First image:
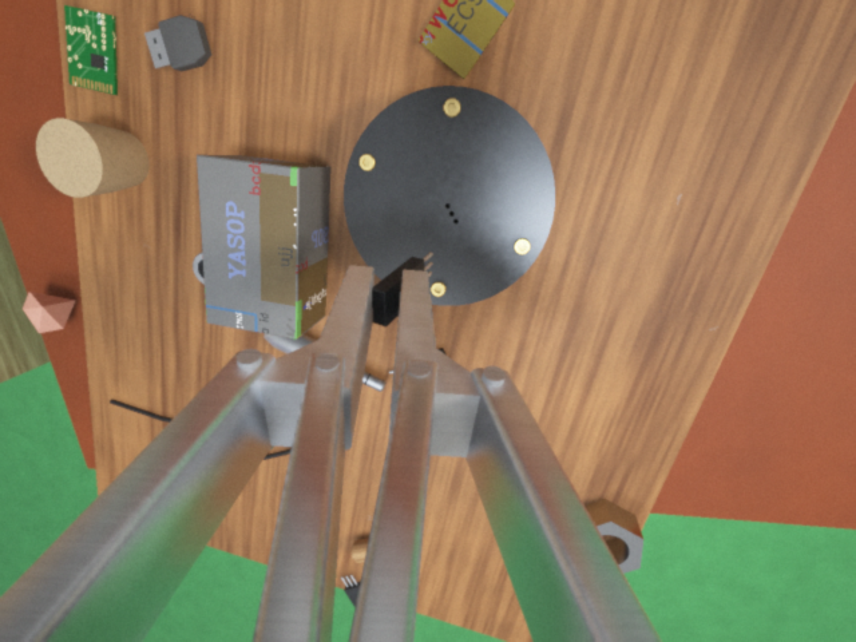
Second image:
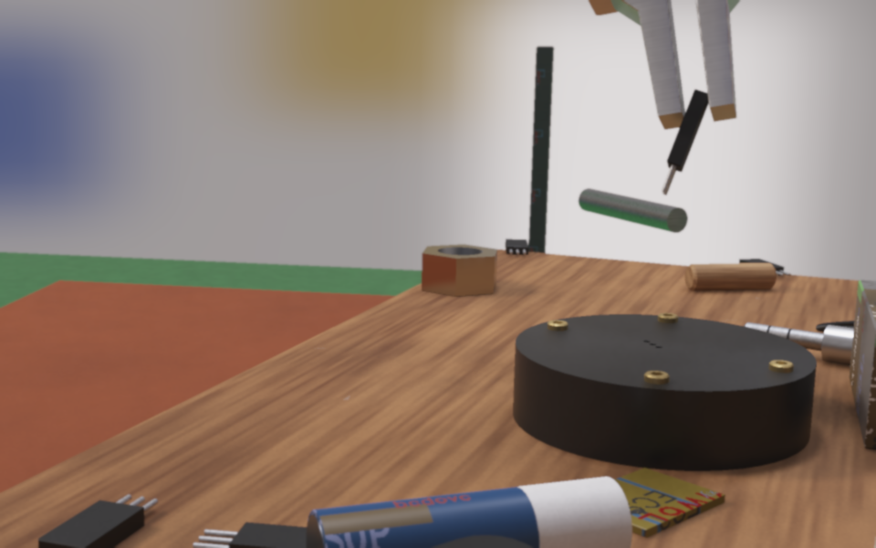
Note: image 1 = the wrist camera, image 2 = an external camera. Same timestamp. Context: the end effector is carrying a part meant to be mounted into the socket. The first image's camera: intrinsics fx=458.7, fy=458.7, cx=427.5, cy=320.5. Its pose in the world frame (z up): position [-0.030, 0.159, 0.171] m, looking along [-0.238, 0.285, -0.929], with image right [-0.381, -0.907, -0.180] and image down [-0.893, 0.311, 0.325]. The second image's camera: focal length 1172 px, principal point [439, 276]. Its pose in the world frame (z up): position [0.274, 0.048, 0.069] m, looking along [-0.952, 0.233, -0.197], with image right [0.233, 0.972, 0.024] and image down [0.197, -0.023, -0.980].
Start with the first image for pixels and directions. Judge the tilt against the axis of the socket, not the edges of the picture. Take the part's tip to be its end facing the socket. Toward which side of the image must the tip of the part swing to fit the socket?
Left
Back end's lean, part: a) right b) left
b
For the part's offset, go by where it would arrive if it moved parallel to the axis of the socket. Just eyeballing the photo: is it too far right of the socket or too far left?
It's too far left.
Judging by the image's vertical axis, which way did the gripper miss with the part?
Down
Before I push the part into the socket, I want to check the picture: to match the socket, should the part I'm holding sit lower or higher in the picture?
higher
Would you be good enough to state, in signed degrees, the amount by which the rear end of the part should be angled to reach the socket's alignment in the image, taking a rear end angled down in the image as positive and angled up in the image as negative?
-13°
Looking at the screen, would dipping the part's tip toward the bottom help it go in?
Yes
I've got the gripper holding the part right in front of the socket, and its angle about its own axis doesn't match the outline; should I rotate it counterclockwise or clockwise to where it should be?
Rotate it 37° counterclockwise.
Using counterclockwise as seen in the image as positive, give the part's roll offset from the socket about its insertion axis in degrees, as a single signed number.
-37
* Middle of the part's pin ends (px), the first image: [430, 263]
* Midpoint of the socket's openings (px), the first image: [451, 213]
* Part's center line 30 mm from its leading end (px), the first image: [380, 306]
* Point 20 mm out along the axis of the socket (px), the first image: [444, 219]
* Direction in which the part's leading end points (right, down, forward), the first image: [0.47, -0.49, 0.73]
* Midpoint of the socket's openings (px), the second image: [652, 344]
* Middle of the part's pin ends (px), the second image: [664, 193]
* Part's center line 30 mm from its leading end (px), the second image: [700, 99]
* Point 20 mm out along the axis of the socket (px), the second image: [656, 278]
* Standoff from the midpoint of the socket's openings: 43.8 mm
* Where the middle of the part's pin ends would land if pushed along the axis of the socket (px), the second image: [655, 335]
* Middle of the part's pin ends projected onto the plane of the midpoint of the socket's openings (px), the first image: [449, 241]
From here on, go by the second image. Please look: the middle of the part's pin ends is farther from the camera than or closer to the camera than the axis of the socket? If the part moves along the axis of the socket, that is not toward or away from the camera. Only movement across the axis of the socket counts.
Farther
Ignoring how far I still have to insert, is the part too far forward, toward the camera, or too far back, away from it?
It's too far back.
